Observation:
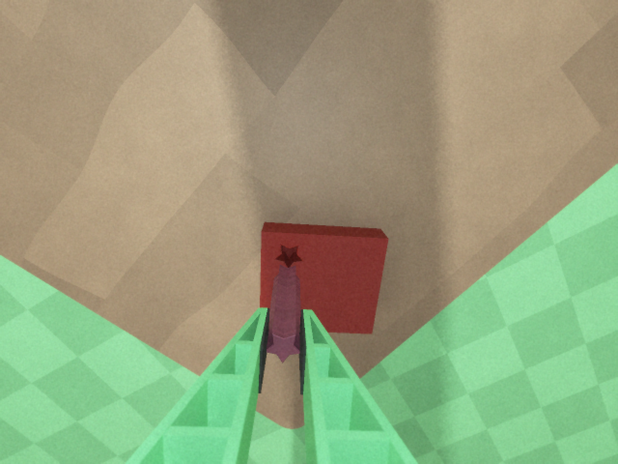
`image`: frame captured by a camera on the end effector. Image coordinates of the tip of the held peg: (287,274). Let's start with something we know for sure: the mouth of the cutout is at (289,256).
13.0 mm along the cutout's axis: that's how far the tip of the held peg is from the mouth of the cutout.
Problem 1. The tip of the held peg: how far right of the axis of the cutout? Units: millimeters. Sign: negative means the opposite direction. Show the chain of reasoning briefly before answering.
Leading end at (287,274), cutout at (289,256)
Gap along the axis ≈ 13.0 mm
Pushed straight in, it lands at (287,264)
Its miss has a component of 0.9 px left
Scale that way ≈ 1.78 px/mm
Offset = 0.9 / 1.78 = 0.5 mm
So: -0.5

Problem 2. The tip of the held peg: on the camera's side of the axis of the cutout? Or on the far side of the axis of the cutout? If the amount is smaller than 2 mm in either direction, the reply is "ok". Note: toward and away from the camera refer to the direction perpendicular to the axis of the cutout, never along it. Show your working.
Leading end at (287,274), cutout at (289,256)
Gap along the axis ≈ 13.0 mm
Pushed straight in, it lands at (287,264)
Its miss has a component of 7.5 px away from the camera
Scale that way ≈ 1.62 px/mm
Offset = 7.5 / 1.62 = 4.6 mm
So: Far side

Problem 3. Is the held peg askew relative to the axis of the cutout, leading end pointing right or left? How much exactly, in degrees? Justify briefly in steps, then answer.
Leading end at (287,274)
50 mm back along its center line: (284,335)
If it were straight, that would be at (284,335)
The difference has a component of 0.0 px left
At about 2.66 px/mm, that's 0.0 / 2.66 = 0.0 mm
Its tail end leans asin(0.0 / 50) = 0° that way
So: 0°
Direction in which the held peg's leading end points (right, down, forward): [-0.03, -0.35, 0.94]
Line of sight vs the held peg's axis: 27°
